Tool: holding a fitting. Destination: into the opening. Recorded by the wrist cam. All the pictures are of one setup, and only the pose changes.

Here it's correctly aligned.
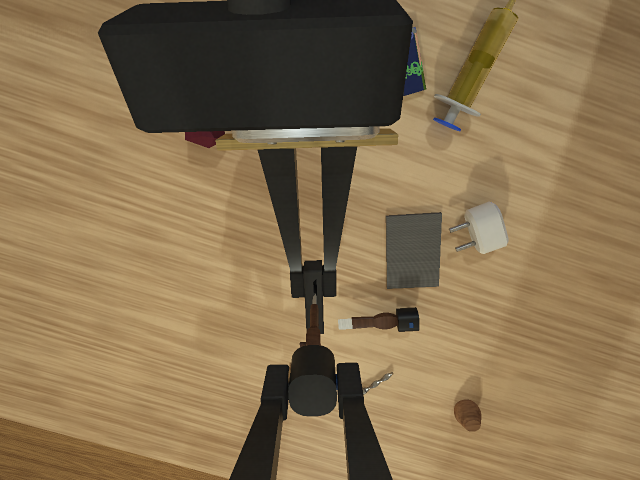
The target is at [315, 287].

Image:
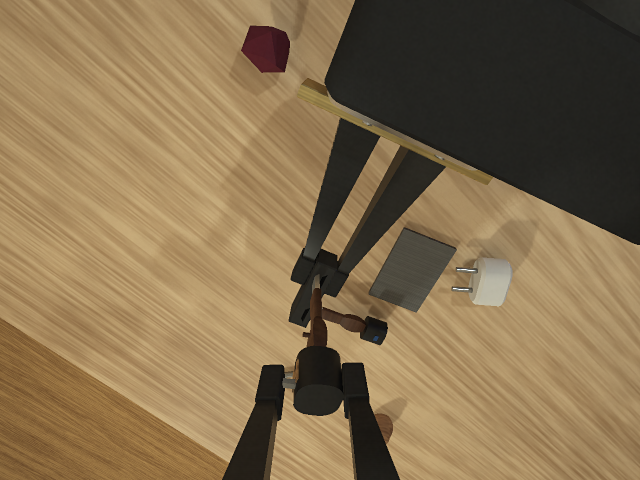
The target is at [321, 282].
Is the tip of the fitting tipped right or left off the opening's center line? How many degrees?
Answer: Left, 5 deg

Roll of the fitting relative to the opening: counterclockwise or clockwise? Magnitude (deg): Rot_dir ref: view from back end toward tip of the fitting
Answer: Counterclockwise, 10 deg
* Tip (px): [315, 280]
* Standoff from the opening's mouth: 0.7 mm

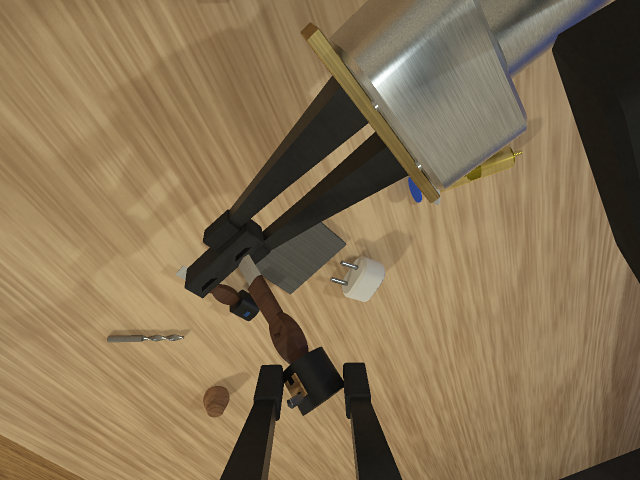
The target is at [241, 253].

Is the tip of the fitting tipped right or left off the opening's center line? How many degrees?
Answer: Left, 23 deg

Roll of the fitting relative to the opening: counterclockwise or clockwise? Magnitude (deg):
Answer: Counterclockwise, 25 deg
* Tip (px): [242, 261]
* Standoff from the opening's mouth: 6.8 mm

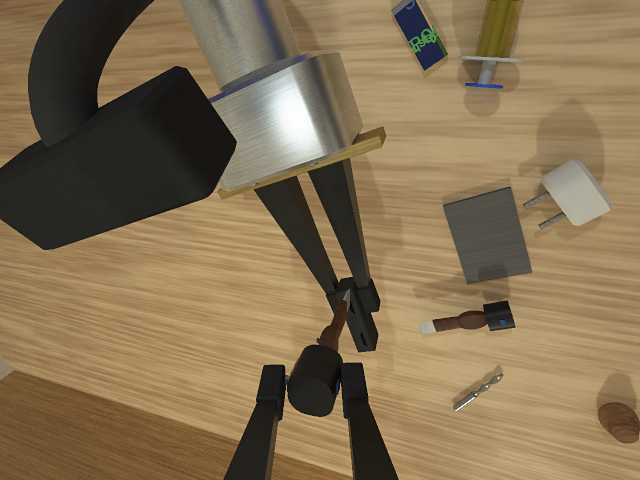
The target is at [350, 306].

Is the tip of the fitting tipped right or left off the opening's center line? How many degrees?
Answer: 0 deg

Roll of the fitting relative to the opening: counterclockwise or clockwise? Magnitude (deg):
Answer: Clockwise, 18 deg
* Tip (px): [348, 296]
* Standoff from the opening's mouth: 9.8 mm

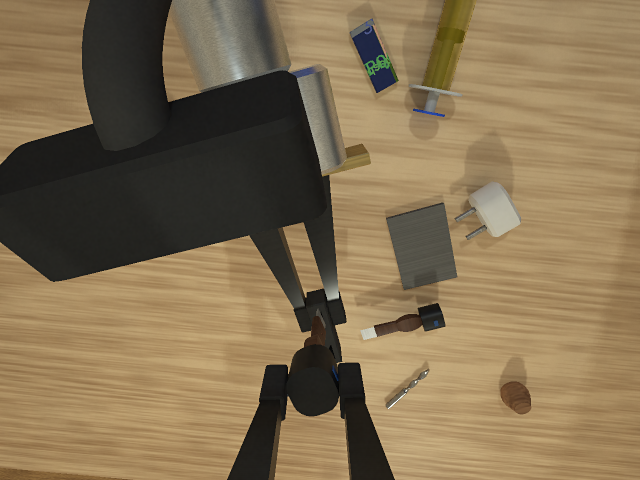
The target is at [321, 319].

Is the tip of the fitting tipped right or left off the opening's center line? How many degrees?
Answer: Right, 3 deg

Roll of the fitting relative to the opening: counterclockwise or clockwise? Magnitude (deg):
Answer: Counterclockwise, 9 deg
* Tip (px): [320, 316]
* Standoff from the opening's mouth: 4.6 mm

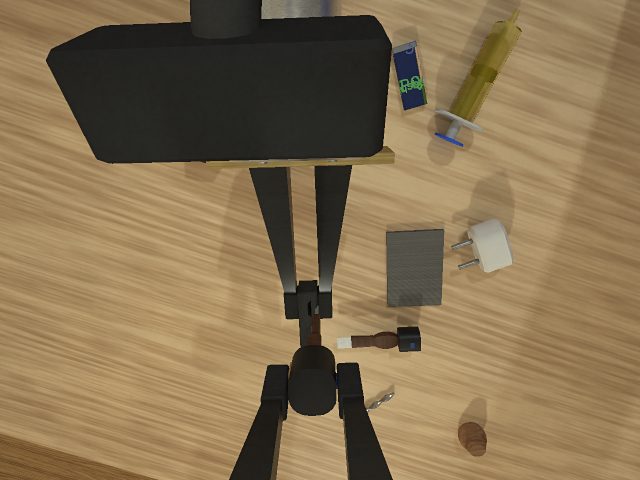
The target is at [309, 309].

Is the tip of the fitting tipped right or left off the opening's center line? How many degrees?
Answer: 0 deg

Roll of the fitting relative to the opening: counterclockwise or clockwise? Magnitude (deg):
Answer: 0 deg
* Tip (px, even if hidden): [317, 314]
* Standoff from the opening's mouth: 6.4 mm

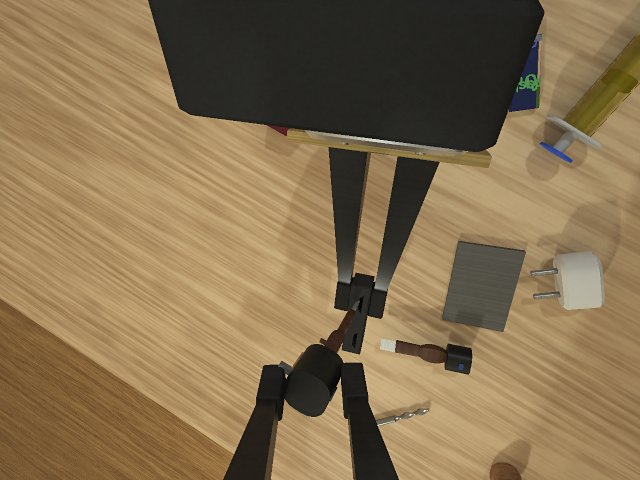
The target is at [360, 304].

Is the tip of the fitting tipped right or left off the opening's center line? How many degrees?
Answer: Right, 7 deg

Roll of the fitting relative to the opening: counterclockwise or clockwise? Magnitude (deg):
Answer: Clockwise, 14 deg
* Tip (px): [355, 307]
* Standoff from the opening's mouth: 3.1 mm

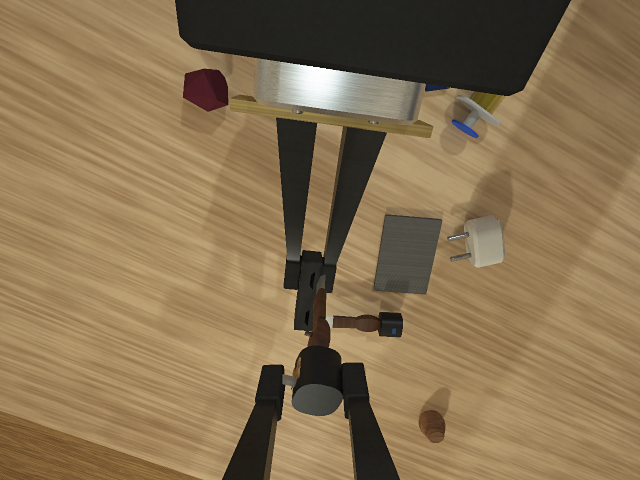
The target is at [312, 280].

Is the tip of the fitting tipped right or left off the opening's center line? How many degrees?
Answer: Right, 4 deg

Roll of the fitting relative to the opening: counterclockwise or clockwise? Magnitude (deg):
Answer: Clockwise, 12 deg
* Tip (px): [320, 280]
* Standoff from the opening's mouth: 3.6 mm
